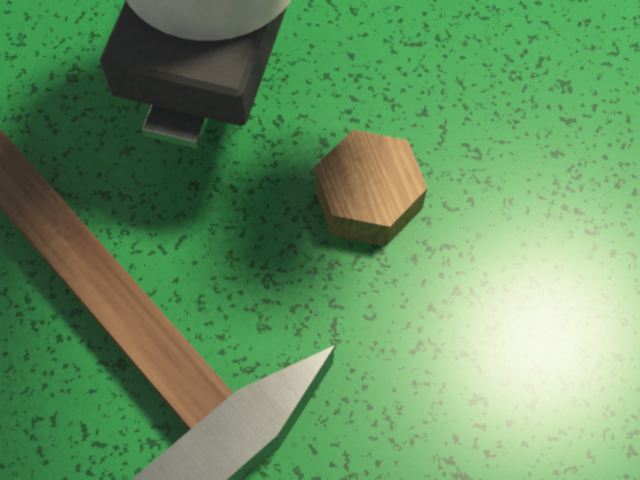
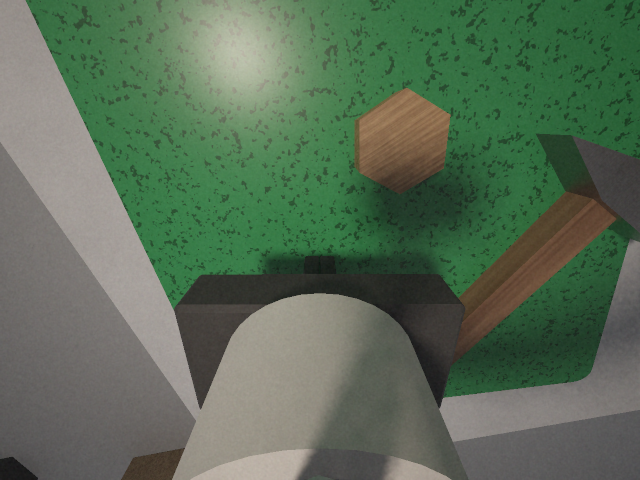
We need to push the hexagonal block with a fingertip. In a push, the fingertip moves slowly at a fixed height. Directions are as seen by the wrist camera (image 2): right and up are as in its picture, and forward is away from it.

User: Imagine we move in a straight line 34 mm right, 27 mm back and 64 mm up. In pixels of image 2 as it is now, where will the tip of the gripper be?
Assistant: [381, 164]

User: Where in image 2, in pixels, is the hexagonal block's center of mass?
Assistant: [397, 143]

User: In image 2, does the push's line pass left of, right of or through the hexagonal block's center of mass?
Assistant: Through it

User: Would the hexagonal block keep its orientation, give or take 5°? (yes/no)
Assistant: yes
